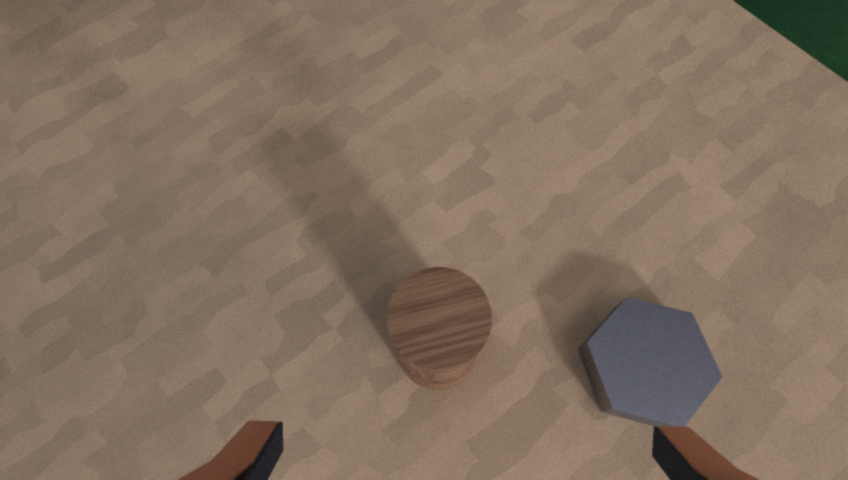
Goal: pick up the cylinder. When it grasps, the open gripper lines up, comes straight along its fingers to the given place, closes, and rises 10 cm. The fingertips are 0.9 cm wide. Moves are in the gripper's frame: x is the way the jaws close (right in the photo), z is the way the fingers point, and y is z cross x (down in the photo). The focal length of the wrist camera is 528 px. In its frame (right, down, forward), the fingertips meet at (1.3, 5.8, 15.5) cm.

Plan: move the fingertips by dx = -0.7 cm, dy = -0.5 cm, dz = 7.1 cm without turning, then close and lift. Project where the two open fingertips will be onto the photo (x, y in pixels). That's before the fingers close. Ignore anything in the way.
(313, 339) and (567, 342)

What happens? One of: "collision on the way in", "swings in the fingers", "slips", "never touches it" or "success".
success
